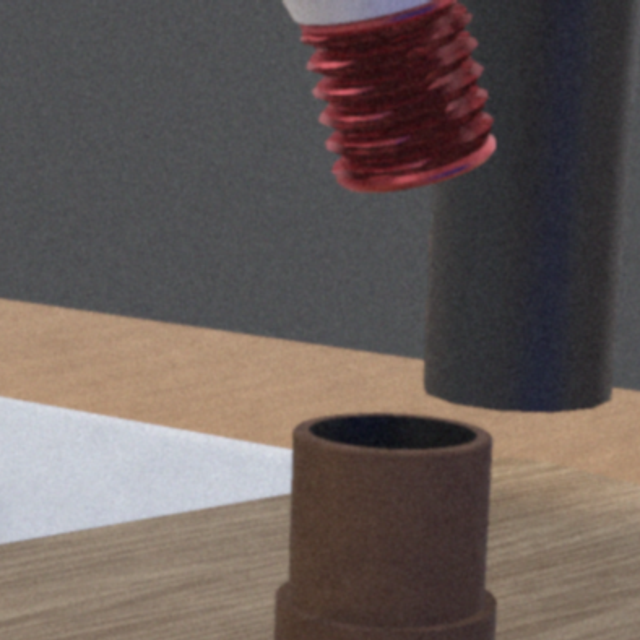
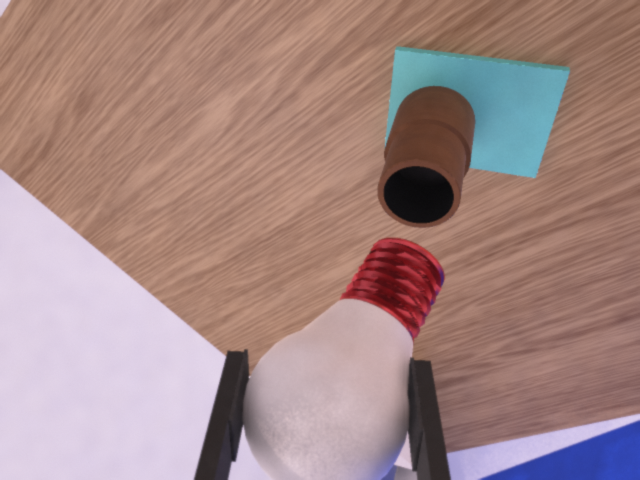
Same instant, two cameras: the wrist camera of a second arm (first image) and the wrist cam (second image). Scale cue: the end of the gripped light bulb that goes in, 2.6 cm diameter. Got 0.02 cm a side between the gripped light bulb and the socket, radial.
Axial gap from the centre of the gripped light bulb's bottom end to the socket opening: 41 mm
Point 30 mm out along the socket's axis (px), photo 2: (406, 247)
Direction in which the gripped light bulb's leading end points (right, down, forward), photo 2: [0.49, -0.71, 0.51]
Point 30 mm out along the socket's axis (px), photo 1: (400, 239)
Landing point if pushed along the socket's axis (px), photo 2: (424, 189)
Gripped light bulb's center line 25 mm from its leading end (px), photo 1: (380, 5)
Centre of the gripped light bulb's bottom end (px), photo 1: (416, 165)
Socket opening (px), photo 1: (393, 431)

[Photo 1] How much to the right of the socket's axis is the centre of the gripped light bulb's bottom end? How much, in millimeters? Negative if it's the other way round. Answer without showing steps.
+2

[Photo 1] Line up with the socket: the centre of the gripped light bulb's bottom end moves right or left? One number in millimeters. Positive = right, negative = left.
-2
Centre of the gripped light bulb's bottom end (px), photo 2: (408, 263)
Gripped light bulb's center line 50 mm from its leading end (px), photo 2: (333, 396)

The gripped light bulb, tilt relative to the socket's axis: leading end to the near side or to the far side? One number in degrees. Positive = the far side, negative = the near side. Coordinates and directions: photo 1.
+12

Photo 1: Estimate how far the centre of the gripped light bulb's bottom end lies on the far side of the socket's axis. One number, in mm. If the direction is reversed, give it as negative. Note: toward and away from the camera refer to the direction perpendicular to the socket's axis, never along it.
+3

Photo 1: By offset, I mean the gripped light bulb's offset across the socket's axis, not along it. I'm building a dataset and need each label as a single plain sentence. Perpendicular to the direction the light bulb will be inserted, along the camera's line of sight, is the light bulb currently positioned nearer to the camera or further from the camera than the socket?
It is positioned further from the camera.
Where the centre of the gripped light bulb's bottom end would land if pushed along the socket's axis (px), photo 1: (405, 428)

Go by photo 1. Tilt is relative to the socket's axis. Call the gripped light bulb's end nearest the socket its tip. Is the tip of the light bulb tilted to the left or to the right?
The tip is tilted to the right.

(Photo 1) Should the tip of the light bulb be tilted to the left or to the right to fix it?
The tip should be tilted to the left.
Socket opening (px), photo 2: (418, 195)

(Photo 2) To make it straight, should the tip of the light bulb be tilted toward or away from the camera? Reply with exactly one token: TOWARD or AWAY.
AWAY

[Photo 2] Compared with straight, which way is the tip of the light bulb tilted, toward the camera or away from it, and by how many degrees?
Toward the camera, 13°
